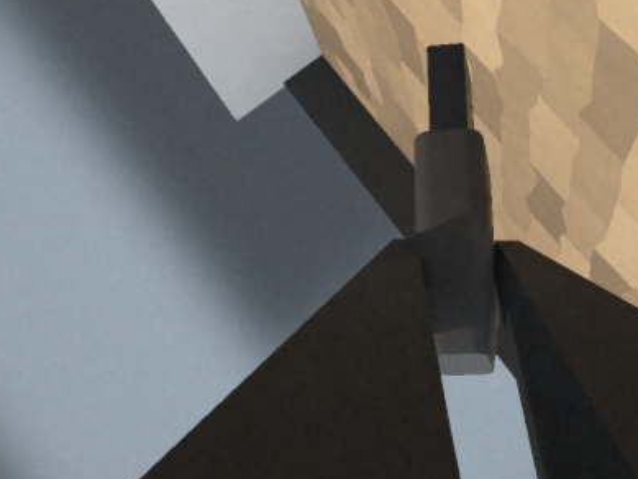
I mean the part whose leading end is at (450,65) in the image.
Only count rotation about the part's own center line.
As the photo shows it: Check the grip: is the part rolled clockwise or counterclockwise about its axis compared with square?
counterclockwise

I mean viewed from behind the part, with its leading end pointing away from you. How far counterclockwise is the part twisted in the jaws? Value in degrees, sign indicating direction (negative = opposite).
9.8

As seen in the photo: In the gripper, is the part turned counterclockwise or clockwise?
counterclockwise
